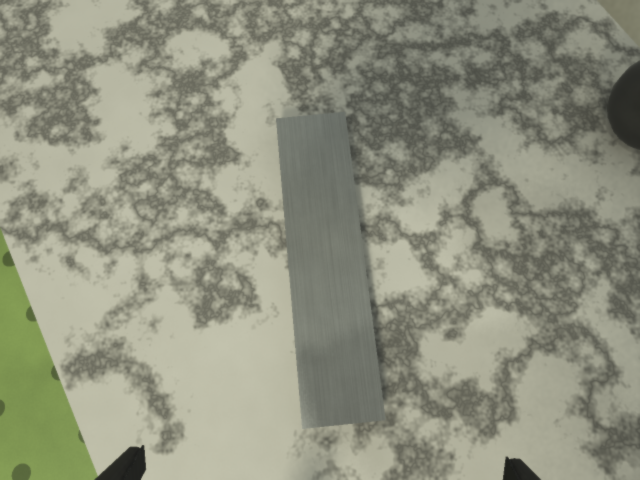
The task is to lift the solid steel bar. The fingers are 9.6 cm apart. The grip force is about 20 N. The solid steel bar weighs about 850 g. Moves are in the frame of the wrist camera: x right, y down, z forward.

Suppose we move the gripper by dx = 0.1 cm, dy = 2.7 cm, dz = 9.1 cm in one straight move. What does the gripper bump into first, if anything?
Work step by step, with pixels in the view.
Path of the gripper's tip: (323, 462) to (324, 427)
Height above the table: 13.7 cm to 4.2 cm
Nothing is in the way.
Answer: Nothing
